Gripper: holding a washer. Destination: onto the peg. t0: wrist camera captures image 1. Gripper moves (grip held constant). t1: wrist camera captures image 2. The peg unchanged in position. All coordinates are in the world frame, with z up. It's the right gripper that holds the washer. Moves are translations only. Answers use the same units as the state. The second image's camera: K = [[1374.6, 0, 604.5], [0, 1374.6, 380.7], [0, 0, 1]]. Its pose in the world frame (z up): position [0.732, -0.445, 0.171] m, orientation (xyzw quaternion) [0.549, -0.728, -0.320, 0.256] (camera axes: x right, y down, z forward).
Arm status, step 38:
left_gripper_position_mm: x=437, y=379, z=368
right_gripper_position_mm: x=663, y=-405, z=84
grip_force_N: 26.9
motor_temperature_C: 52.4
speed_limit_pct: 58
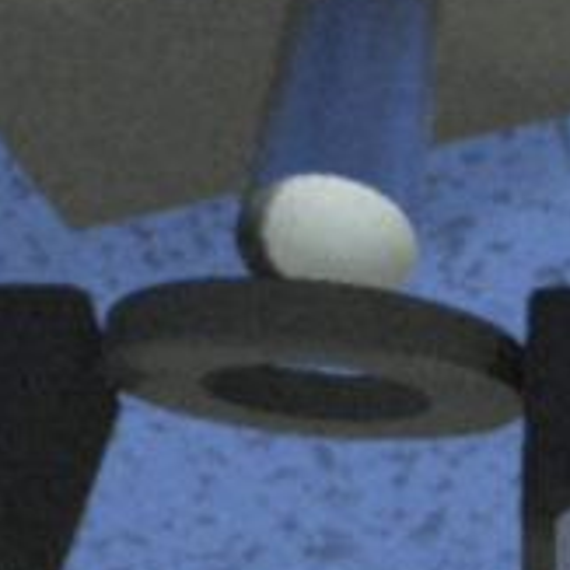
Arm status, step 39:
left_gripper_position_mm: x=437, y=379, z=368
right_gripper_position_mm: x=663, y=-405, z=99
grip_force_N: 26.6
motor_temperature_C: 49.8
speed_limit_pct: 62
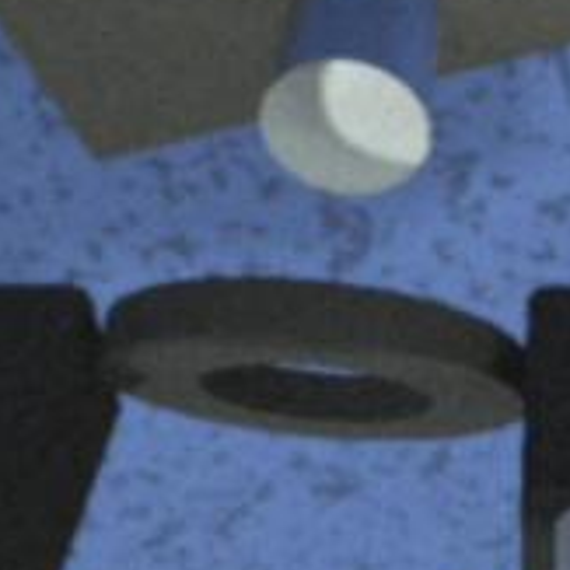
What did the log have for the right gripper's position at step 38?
x=663, y=-405, z=84
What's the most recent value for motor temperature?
49.8 C
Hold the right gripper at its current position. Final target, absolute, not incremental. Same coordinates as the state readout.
x=663, y=-405, z=99
